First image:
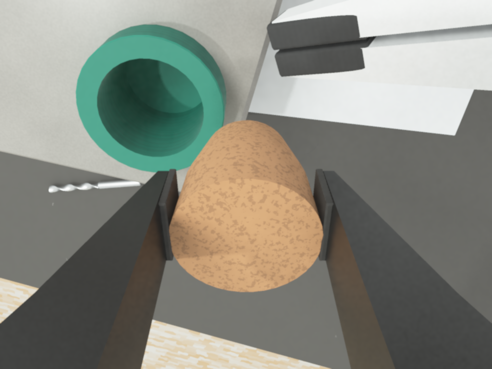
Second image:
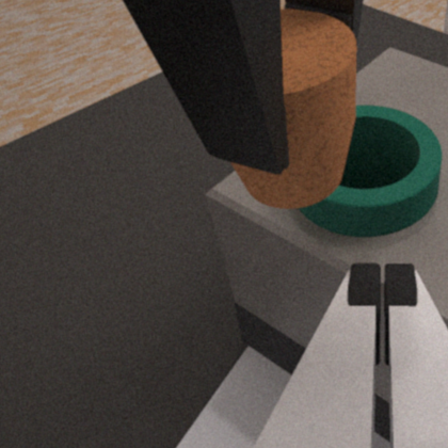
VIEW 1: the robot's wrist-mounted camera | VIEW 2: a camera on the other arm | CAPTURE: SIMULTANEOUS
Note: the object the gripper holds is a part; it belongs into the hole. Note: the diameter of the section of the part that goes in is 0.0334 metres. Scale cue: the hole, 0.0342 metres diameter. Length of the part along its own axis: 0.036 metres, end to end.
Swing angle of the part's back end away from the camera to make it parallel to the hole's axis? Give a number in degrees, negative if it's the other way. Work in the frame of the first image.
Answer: -1
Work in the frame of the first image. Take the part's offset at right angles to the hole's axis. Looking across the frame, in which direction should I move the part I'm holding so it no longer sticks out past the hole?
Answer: To the left.
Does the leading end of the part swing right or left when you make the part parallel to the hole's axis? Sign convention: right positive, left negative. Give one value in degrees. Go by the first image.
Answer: 0
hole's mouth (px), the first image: (150, 111)
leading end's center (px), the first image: (246, 157)
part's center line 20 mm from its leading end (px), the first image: (246, 197)
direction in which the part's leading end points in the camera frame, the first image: [0.01, -0.58, 0.81]
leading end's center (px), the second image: (293, 173)
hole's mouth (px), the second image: (364, 150)
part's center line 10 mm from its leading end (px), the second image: (289, 143)
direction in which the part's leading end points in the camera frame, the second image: [0.03, 0.73, 0.69]
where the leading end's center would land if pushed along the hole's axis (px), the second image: (298, 214)
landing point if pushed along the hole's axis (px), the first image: (246, 134)
